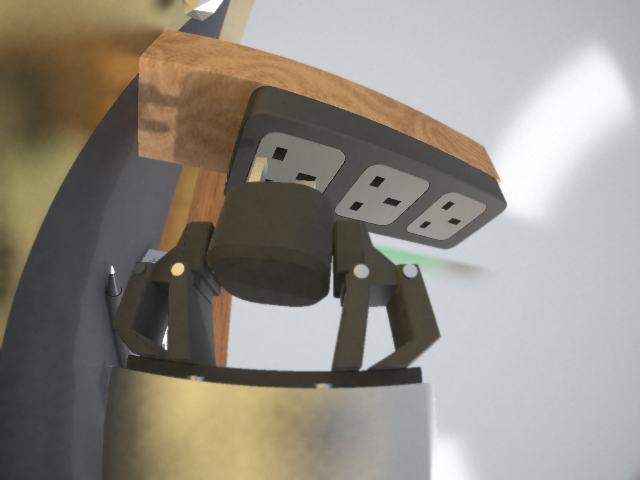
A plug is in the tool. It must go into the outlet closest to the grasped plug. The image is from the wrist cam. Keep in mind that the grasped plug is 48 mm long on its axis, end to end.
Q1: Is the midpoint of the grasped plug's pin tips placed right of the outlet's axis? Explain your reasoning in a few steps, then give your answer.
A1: Tip at [288, 182], outlet at [291, 174]
Gap along the axis ≈ 15.2 mm
Pushed straight in, it lands at [289, 157]
Its miss has a component of 2.9 px left
Scale that way ≈ 2.14 px/mm
Offset = 2.9 / 2.14 = 1.4 mm
Final answer: no
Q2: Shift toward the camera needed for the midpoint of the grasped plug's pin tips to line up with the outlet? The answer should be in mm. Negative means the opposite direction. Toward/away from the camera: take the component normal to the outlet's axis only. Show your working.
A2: Tip at [288, 182], outlet at [291, 174]
Gap along the axis ≈ 15.2 mm
Pushed straight in, it lands at [289, 157]
Its miss has a component of 16.9 px toward the camera
Scale that way ≈ 1.5 px/mm
Offset = 16.9 / 1.5 = 11.3 mm
Final answer: -11.3
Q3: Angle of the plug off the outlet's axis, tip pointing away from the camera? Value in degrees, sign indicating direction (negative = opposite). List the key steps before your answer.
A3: Tip at [288, 182]
30 mm back along its center line: [276, 241]
If it were straight, that would be at [286, 243]
The difference has a component of 1.3 px toward the camera
At about 1.39 px/mm, that's 1.3 / 1.39 = 0.9 mm
Its back end leans asin(0.9 / 30) = 2° that way, so its tip points away from the camera
Final answer: +2
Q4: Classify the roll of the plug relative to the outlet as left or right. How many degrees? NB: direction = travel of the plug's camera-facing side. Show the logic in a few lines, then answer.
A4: Across its tip, its midline runs from [261, 181] to [315, 183]
Matched to the outlet, that would run from [262, 173] to [313, 191]
So it's rolled about 24° left
Final answer: left, 24 degrees
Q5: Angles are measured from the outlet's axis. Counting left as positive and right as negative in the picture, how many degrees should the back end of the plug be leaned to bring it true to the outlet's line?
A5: -7°
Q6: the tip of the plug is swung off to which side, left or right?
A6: right
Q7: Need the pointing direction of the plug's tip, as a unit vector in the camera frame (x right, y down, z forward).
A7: [0.08, -0.83, 0.55]
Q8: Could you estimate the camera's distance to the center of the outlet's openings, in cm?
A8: 14.8 cm
